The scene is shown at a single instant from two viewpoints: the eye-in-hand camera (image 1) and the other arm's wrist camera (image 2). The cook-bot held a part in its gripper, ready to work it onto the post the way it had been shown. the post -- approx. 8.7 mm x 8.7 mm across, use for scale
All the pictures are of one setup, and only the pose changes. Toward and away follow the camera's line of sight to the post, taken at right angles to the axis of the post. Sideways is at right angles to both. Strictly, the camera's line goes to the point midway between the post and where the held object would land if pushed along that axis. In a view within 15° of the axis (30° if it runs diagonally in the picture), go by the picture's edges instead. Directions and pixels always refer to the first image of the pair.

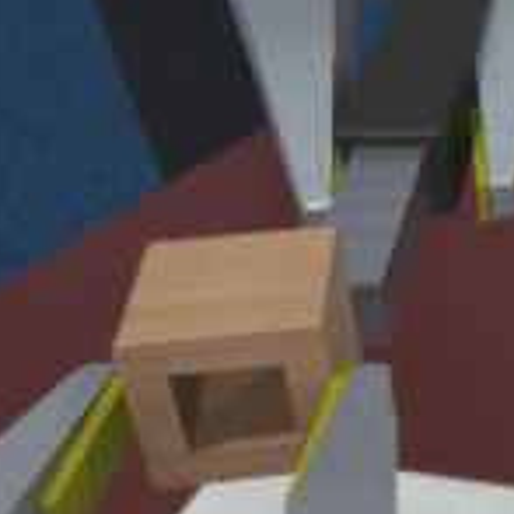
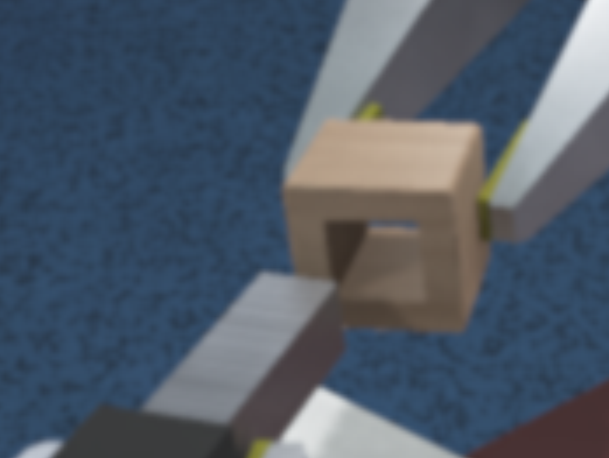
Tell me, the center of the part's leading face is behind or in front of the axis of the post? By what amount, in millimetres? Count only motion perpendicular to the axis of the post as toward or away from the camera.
1.6 mm in front

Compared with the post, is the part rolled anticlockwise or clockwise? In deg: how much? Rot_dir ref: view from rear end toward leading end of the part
0.0°

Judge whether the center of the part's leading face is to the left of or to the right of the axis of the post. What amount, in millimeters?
8.5 mm left

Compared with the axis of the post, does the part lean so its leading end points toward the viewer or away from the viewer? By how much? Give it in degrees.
3.8° away
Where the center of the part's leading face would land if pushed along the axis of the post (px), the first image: [269, 279]

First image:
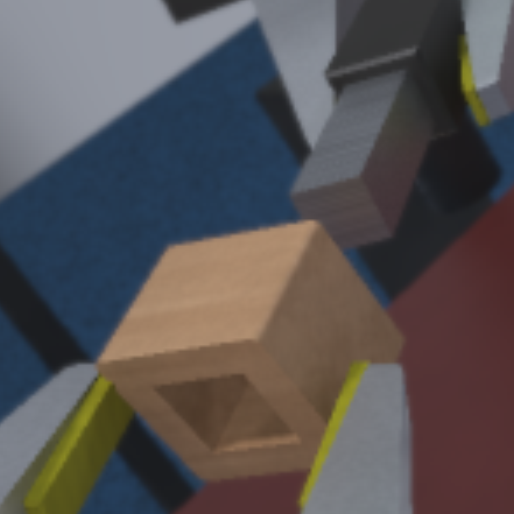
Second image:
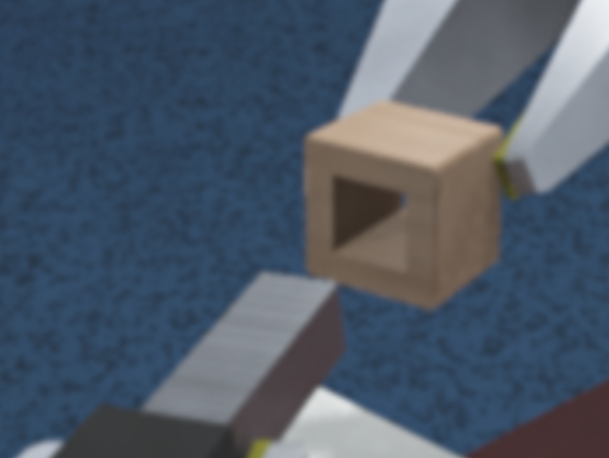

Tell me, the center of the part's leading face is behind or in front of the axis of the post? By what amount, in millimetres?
0.8 mm in front

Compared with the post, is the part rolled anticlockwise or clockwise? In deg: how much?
2.1° anticlockwise

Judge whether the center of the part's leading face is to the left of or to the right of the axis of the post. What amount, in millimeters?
1.6 mm left

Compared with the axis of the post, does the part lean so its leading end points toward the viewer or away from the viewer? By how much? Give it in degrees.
12.9° toward
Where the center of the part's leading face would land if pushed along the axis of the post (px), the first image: [330, 206]

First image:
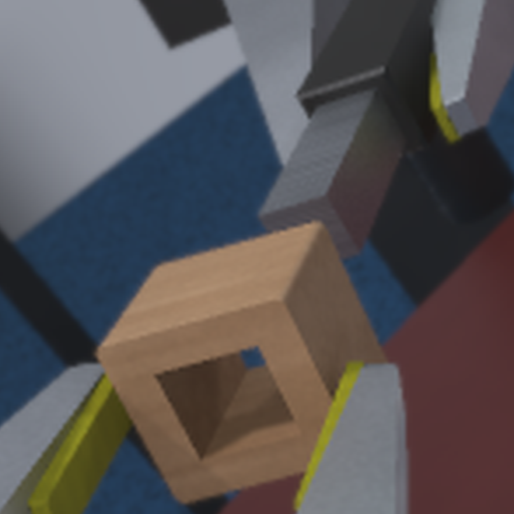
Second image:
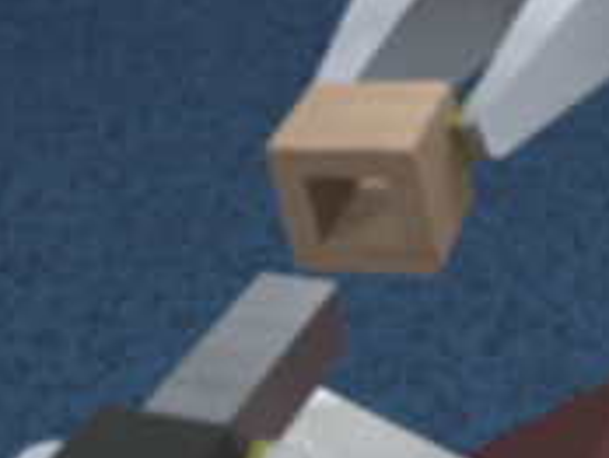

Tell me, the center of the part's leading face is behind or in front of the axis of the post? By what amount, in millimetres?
2.8 mm in front

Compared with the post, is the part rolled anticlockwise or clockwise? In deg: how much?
3.6° clockwise

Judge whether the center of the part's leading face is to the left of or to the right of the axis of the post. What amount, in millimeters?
0.3 mm right

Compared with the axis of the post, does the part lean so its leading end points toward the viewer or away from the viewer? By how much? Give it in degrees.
6.5° away
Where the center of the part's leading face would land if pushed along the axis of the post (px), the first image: [320, 218]

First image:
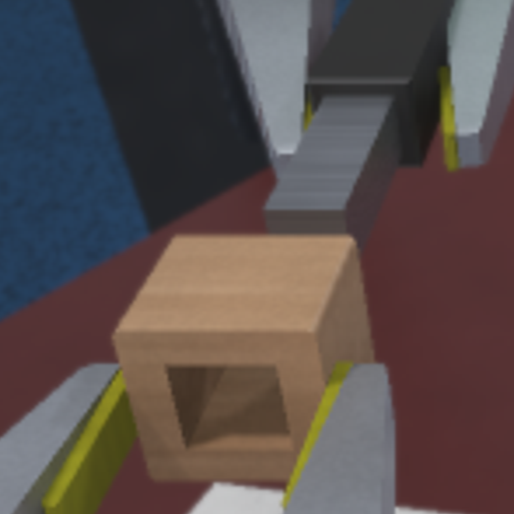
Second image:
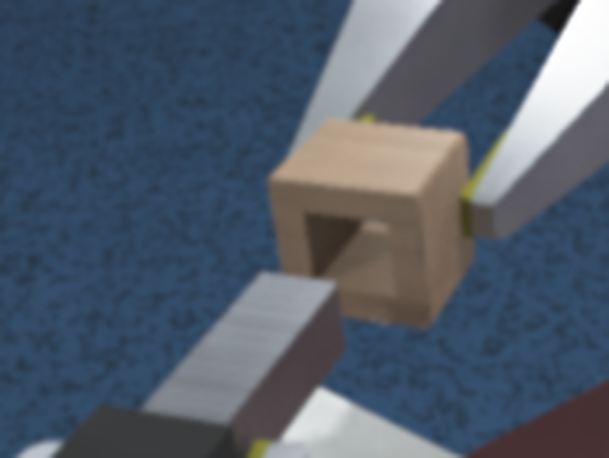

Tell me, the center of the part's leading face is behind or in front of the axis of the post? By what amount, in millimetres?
0.0 mm

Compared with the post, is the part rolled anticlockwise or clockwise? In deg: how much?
0.0°

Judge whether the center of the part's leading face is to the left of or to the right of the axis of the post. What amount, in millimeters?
0.0 mm

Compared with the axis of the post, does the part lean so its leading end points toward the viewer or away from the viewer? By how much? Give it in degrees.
0.0°
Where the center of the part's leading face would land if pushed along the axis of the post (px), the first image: [309, 242]

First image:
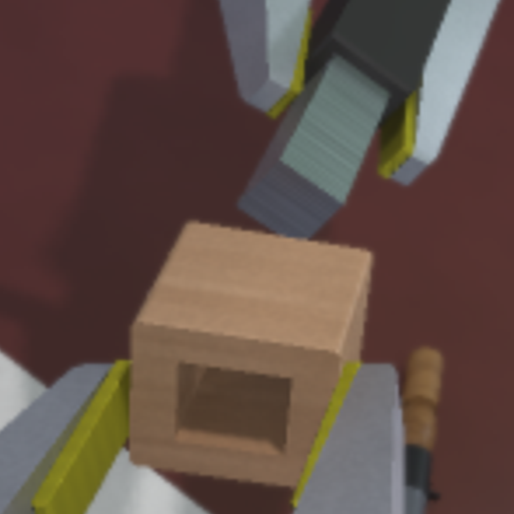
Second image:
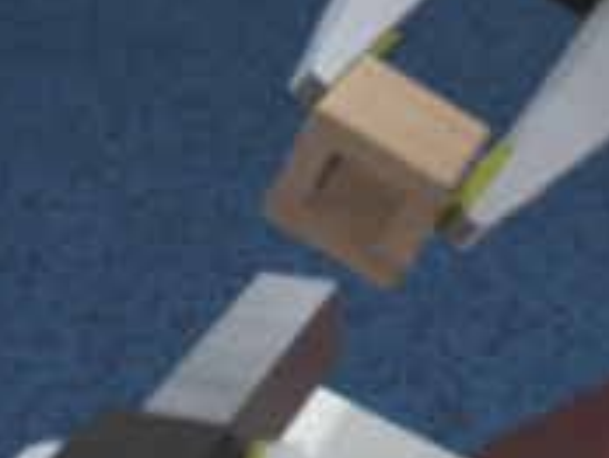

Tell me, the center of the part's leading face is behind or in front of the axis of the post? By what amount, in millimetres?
2.1 mm in front

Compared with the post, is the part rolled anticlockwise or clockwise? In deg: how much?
30.7° anticlockwise

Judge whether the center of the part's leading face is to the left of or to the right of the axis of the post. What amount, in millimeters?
3.0 mm right

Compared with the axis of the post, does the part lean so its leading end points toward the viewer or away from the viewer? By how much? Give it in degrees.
1.0° toward
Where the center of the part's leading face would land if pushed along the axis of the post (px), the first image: [320, 201]
